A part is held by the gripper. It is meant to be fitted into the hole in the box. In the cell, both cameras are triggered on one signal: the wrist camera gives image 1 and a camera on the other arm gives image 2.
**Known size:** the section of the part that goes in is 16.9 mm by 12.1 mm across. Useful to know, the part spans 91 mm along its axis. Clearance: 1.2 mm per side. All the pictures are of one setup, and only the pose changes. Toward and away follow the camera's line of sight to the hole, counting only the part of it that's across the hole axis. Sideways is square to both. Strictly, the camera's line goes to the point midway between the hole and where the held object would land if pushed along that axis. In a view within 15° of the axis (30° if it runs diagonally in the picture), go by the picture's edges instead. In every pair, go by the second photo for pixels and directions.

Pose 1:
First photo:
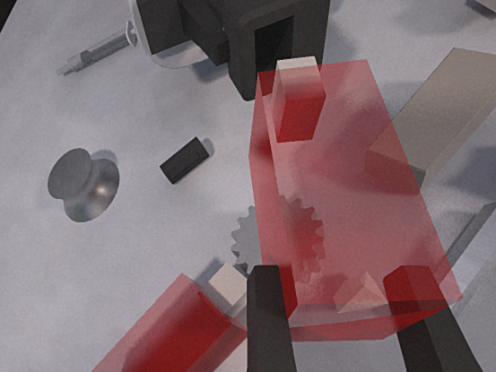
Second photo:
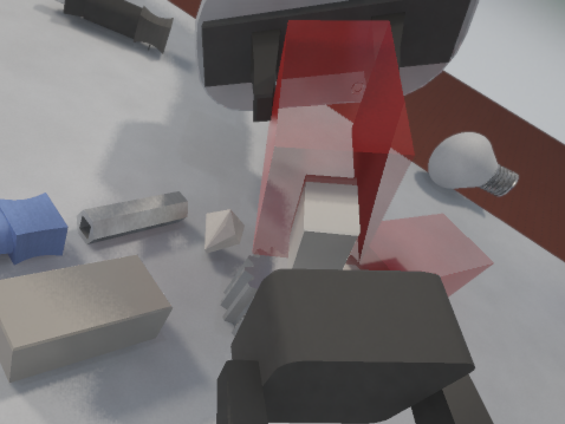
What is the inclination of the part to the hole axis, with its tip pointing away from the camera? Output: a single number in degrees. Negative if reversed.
-12

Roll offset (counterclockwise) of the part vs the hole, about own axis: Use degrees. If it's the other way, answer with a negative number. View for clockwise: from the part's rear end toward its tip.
-7
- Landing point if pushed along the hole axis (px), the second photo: [334, 316]

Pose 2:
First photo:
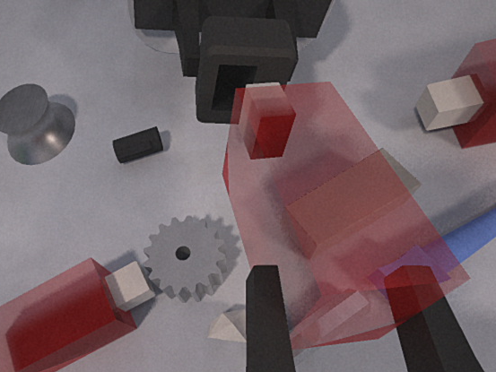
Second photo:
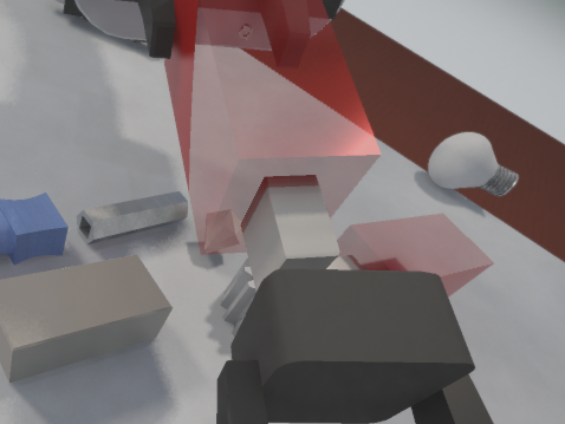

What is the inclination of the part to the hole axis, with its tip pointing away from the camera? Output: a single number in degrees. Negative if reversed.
10

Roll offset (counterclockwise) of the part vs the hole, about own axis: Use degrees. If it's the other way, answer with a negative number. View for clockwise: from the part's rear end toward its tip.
3
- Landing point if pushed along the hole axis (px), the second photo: [302, 307]

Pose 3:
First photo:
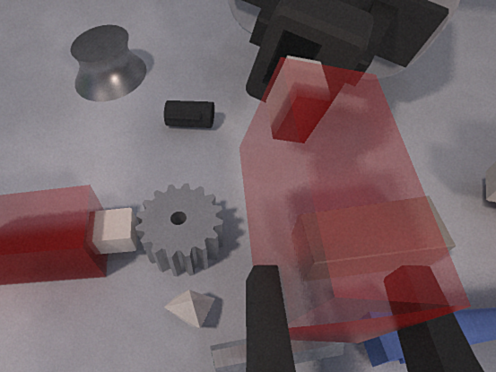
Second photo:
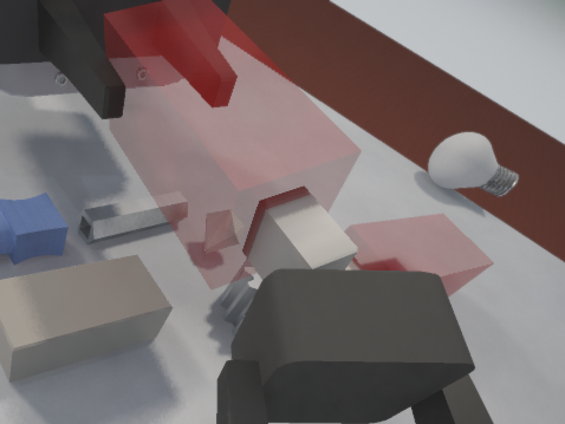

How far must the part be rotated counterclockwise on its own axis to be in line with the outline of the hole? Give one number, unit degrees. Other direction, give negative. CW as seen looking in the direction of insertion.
1
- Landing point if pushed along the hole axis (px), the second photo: [326, 310]

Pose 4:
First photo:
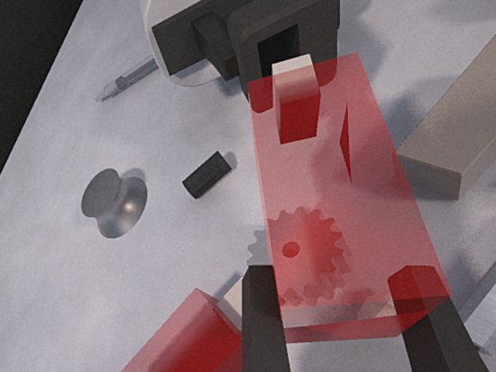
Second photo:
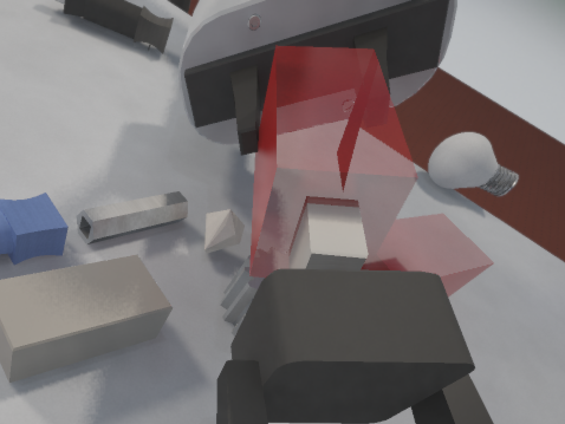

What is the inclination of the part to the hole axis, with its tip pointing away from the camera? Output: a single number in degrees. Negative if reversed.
-13

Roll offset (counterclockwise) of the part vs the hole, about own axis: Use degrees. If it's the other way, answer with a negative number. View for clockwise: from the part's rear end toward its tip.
-4
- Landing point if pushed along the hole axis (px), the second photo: [334, 316]

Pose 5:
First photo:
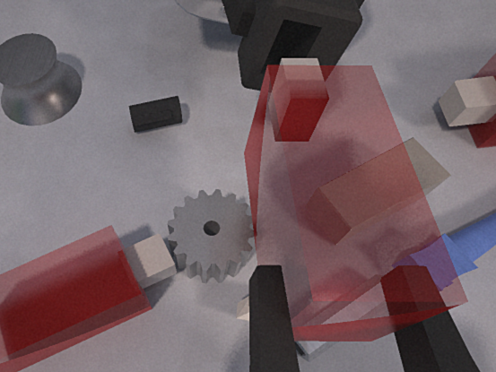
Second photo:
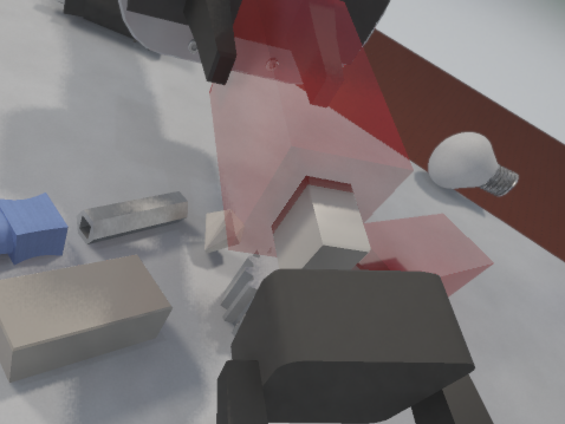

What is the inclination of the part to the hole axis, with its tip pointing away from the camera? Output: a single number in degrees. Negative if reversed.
0

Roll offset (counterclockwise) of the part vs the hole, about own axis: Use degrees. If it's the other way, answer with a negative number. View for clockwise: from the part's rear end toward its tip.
10
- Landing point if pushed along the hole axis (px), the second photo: [335, 315]

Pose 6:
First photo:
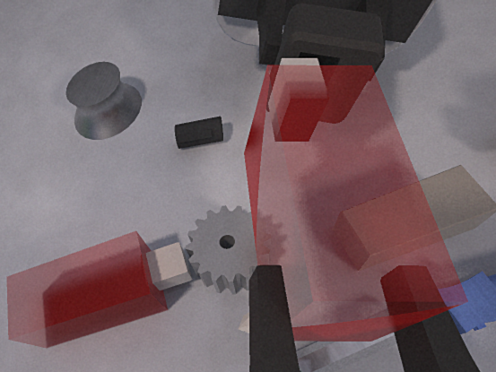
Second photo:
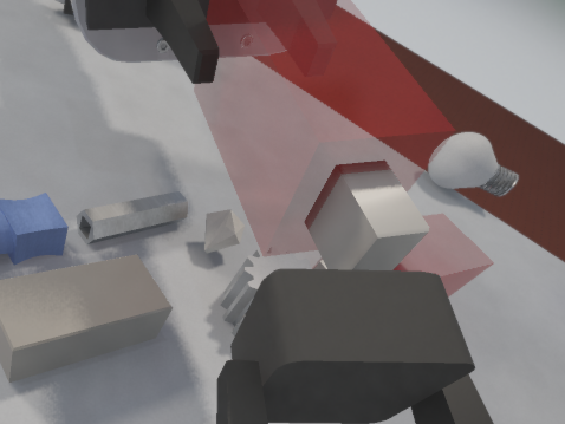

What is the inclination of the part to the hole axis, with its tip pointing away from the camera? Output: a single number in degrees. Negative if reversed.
6

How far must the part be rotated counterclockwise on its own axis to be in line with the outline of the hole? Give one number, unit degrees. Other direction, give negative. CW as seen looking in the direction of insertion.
-2
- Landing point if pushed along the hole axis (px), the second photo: [392, 296]
